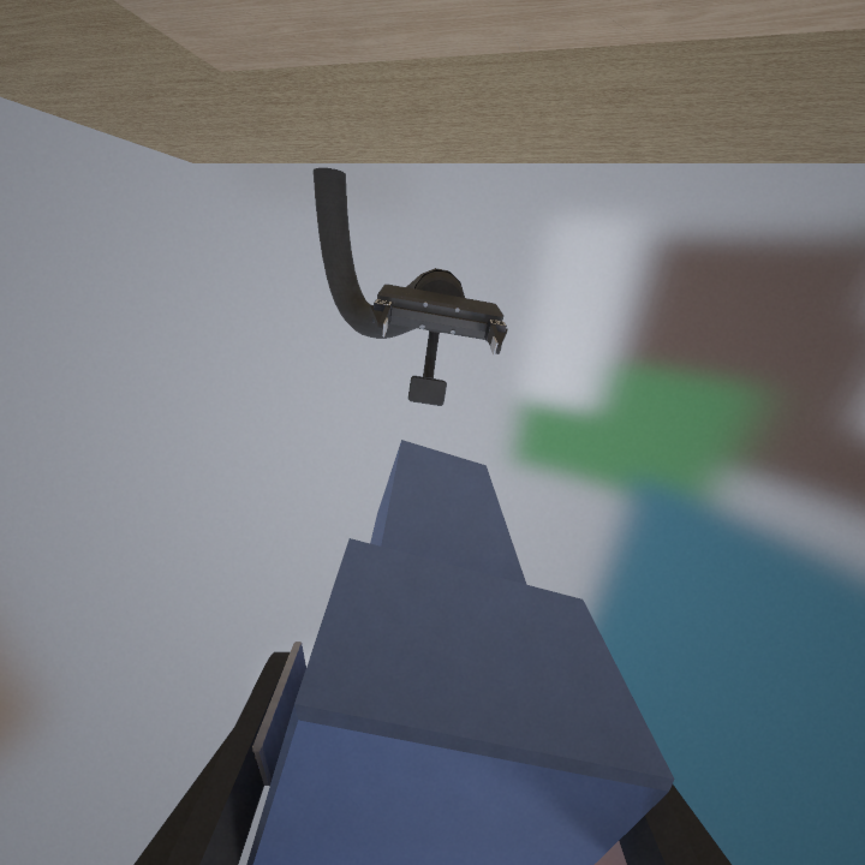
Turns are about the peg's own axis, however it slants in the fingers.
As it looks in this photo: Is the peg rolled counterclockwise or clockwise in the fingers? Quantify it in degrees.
19° clockwise
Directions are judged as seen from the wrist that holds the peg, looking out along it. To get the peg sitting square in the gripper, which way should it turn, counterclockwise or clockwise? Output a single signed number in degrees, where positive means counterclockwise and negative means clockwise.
19
